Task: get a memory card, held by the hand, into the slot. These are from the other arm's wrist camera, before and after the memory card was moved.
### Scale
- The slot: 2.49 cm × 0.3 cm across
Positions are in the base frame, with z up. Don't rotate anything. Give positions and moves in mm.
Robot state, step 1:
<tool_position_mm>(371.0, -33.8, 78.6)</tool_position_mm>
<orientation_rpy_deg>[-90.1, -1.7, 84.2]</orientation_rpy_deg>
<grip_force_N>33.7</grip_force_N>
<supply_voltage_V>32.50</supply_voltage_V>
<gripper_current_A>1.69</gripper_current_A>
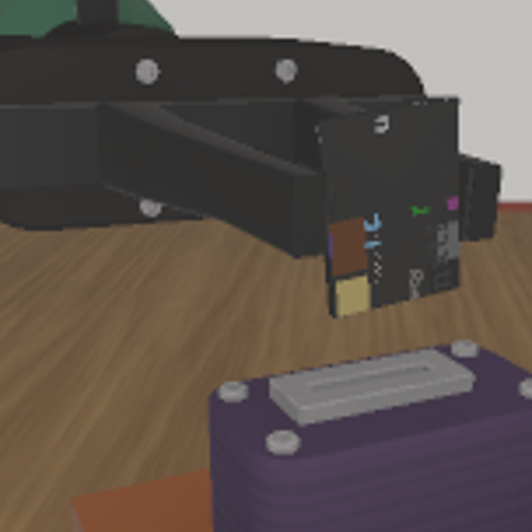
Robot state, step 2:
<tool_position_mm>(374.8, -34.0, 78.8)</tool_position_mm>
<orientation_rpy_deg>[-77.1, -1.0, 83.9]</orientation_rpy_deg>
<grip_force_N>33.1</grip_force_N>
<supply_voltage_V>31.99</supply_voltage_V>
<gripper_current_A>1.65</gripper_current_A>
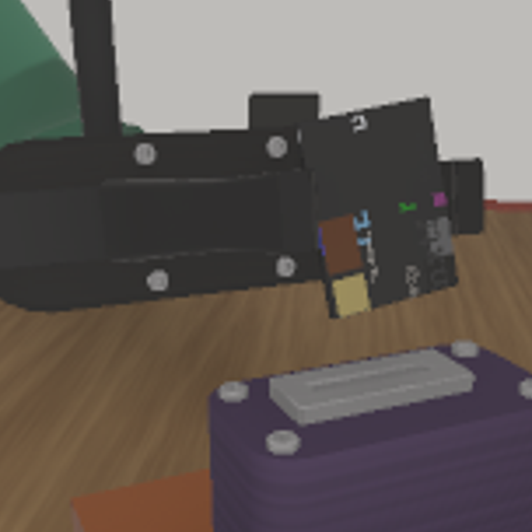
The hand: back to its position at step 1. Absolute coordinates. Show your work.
Now at (374.8, -34.0, 78.8)
Move by (-3.8, 0.2, -0.2)
x: 374.8 - 3.8 = 371.0
y: -34.0 + 0.2 = -33.8
z: 78.8 - 0.2 = 78.6
=> (371.0, -33.8, 78.6)
